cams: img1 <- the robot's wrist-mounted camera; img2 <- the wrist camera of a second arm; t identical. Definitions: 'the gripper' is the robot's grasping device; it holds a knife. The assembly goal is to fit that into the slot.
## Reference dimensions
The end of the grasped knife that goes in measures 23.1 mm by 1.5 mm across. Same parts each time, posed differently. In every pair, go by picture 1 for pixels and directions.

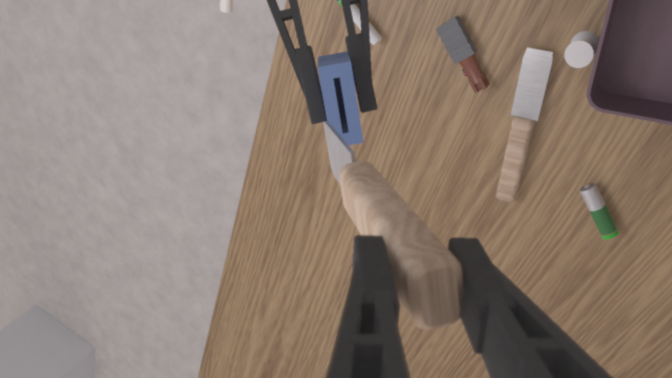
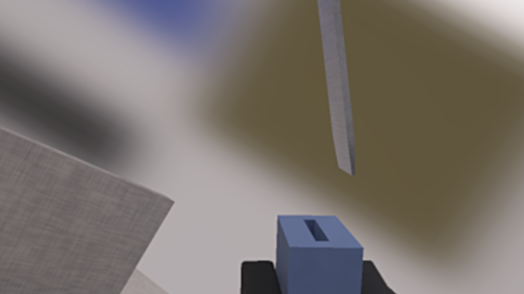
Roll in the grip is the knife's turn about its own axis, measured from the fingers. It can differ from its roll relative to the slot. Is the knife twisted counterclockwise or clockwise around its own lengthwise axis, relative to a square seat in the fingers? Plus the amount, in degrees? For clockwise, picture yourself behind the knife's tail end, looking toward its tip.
11 degrees counterclockwise
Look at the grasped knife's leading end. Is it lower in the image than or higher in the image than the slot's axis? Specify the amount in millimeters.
14 mm lower
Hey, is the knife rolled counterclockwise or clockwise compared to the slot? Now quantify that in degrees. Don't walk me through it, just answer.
1 degree clockwise
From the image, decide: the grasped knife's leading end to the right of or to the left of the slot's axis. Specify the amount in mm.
6 mm left
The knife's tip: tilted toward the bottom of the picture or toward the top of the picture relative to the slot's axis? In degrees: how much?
1 degree down
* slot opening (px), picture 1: (341, 105)

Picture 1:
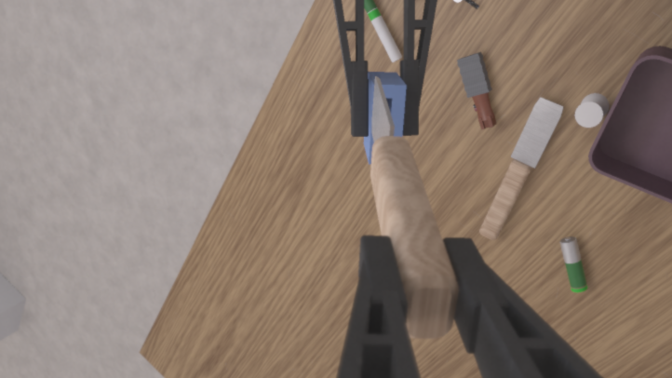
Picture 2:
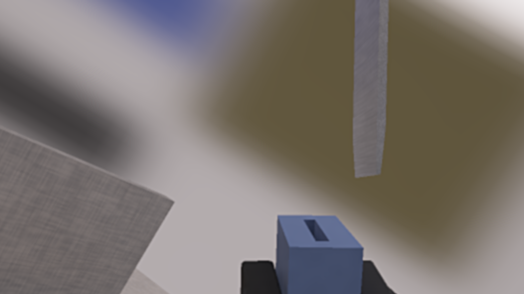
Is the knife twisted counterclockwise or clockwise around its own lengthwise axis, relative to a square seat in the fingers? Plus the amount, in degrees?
0 degrees
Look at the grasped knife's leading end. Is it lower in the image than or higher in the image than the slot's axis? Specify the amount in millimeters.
14 mm higher
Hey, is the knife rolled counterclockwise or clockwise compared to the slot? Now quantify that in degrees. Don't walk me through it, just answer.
0 degrees
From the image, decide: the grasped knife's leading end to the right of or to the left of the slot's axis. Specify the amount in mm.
7 mm left
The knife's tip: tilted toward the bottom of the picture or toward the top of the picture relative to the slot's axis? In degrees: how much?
8 degrees up
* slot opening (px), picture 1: (387, 125)
